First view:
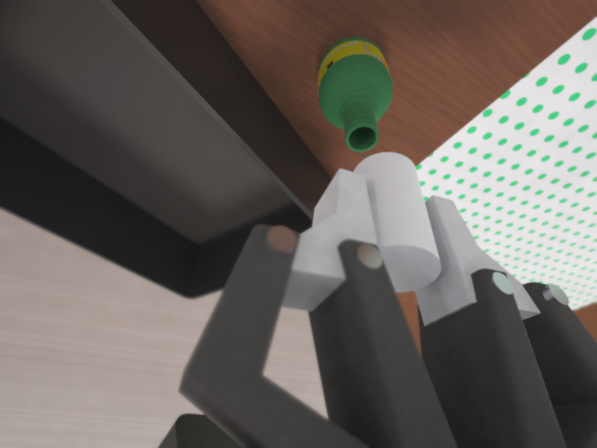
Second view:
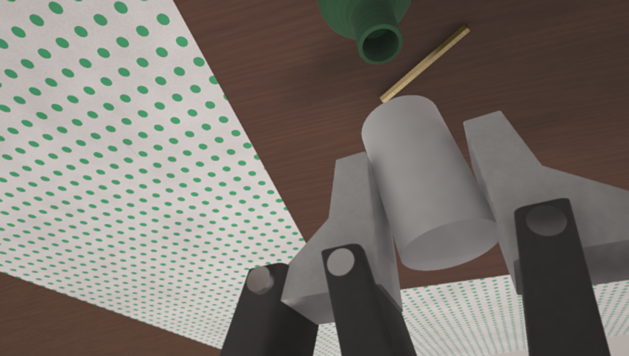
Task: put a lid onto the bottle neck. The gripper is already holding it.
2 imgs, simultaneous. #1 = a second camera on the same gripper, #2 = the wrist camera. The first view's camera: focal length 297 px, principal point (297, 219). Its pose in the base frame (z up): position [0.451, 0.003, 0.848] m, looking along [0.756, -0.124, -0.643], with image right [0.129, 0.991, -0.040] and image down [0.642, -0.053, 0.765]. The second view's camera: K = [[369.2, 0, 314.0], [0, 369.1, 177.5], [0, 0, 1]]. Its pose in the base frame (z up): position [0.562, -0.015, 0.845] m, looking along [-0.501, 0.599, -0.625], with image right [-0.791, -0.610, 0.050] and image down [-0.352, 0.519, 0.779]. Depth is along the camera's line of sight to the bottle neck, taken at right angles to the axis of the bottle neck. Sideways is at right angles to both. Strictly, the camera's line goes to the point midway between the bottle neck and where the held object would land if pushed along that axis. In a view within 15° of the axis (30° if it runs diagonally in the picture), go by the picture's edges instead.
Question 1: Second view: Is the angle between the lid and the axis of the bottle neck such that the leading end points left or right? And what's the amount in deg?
5.1 deg left
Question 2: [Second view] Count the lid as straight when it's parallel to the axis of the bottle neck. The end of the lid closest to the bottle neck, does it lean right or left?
It leans left.
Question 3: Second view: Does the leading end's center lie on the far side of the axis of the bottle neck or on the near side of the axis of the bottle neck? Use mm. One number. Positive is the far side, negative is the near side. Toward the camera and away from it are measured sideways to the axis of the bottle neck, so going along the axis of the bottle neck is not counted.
5
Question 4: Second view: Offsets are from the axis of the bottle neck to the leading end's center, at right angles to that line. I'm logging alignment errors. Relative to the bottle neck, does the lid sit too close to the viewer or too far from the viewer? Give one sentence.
It sits too far from the viewer.
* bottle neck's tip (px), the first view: (362, 138)
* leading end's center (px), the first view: (383, 178)
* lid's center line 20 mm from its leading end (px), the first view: (390, 231)
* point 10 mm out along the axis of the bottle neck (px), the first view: (365, 157)
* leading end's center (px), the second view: (399, 125)
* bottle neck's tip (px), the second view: (380, 45)
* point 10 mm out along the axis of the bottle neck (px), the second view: (387, 69)
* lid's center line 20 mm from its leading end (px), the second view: (429, 196)
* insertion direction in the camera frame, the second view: [-0.05, -0.78, 0.63]
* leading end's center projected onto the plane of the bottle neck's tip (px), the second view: (381, 62)
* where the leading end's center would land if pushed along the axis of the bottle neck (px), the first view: (372, 128)
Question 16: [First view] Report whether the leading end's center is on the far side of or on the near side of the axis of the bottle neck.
near side
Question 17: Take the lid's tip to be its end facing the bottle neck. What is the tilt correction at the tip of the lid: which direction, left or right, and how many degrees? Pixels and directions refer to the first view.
Left, 2.9°
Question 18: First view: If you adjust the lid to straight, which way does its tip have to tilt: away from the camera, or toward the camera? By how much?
Toward the camera, 4.3 degrees
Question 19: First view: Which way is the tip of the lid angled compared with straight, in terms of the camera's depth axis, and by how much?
Away from the camera, 4.3°
